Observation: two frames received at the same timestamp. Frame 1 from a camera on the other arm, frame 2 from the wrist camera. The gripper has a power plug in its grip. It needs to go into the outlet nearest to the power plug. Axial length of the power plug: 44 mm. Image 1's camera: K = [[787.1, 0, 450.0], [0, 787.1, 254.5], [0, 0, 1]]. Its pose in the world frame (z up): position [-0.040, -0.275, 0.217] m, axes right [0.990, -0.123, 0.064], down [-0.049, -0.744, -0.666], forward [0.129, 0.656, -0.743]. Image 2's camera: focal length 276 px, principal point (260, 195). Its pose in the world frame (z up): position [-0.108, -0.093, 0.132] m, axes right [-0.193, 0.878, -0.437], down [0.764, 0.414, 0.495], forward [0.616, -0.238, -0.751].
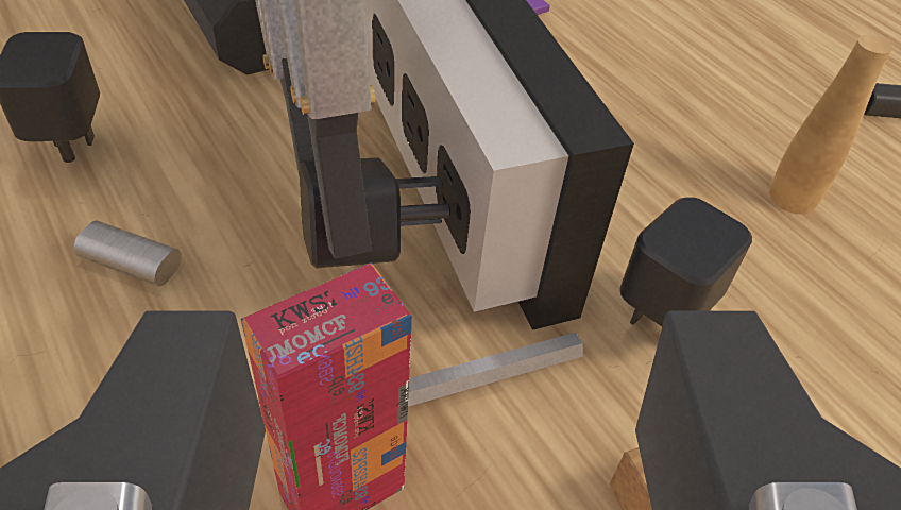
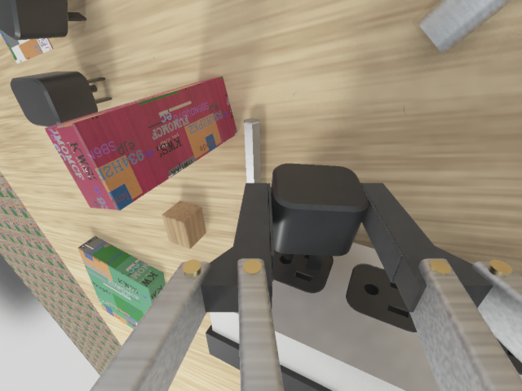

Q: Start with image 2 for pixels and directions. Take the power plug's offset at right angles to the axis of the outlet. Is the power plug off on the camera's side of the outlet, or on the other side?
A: the other side

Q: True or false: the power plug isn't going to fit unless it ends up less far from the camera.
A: True
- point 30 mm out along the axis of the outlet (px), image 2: (302, 212)
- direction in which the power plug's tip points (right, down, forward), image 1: [0.96, -0.08, 0.25]
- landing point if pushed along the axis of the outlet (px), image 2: (300, 260)

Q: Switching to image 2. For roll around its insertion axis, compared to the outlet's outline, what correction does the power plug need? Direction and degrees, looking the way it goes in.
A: Clockwise 26°

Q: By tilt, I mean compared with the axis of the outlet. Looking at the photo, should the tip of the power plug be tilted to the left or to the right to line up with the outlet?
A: To the right.
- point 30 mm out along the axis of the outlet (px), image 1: (361, 217)
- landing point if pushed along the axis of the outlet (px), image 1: (450, 203)
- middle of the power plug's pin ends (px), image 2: (300, 256)
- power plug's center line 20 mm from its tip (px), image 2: (307, 227)
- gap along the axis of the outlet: 2.3 mm
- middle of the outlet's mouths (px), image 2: (297, 262)
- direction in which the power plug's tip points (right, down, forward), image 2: [-0.07, 0.77, 0.64]
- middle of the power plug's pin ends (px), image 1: (444, 204)

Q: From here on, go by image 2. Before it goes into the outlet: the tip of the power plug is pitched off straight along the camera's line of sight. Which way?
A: Away from the lens

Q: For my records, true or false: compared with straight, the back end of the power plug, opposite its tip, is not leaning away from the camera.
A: True
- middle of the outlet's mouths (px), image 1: (451, 199)
